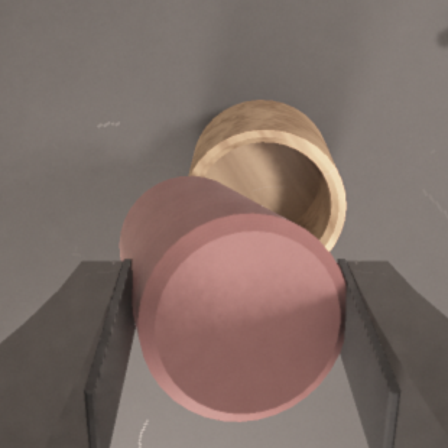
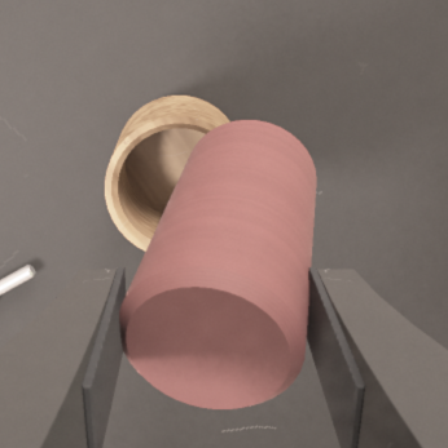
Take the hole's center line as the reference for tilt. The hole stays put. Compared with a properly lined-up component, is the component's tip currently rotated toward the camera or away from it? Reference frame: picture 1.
The tip is rotated 13° away from the camera.
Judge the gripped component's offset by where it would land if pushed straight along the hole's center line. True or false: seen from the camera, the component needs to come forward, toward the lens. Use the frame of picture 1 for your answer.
True
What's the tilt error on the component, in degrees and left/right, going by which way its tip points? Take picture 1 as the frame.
12° left
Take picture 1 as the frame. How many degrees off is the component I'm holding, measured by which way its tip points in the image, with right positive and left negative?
-12°
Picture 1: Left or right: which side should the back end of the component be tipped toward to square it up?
Left
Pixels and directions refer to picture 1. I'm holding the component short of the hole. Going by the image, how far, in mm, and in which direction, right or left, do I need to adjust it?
15.6 mm, right
